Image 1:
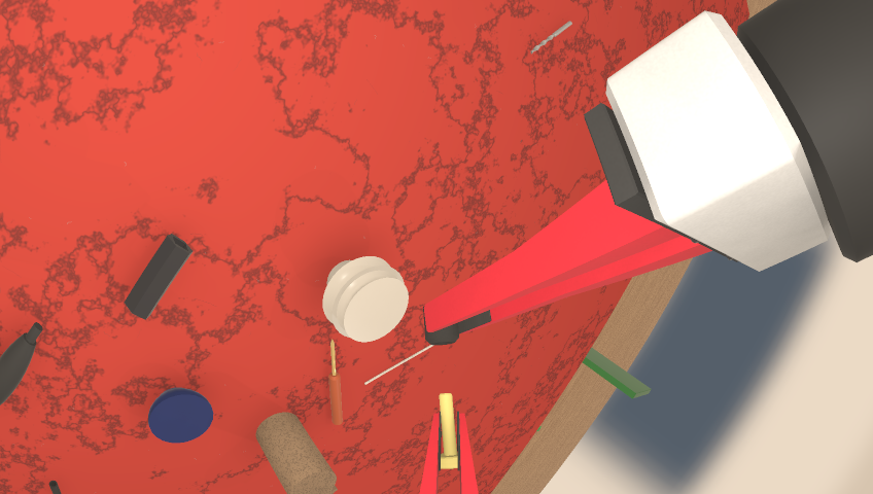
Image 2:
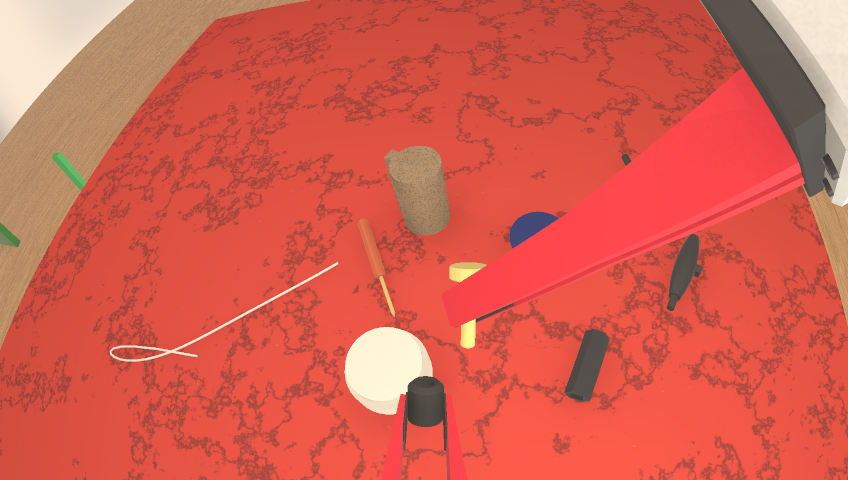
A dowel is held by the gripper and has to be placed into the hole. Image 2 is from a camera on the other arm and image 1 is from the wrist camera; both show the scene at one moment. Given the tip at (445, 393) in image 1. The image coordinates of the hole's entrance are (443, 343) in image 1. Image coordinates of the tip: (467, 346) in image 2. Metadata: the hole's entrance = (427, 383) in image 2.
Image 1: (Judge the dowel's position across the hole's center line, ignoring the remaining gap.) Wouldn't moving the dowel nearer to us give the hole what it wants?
No
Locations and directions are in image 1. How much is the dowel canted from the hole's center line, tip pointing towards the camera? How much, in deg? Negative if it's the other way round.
2
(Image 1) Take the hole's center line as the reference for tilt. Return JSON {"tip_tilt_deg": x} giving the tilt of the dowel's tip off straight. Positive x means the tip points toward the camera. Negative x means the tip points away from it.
{"tip_tilt_deg": 2}
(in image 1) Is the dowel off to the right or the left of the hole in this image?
The left
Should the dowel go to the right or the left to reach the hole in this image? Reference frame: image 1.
The right
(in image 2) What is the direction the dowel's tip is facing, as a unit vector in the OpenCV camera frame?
[0.01, 0.99, 0.13]
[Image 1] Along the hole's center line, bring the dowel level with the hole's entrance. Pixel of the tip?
(440, 336)
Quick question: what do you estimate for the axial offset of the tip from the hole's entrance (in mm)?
22.6 mm
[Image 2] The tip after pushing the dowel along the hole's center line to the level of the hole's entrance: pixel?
(464, 402)
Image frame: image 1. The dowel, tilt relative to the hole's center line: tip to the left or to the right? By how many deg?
0°
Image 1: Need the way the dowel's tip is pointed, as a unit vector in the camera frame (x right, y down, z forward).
[-0.08, -0.95, 0.30]
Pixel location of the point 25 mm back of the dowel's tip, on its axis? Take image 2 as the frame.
(469, 277)
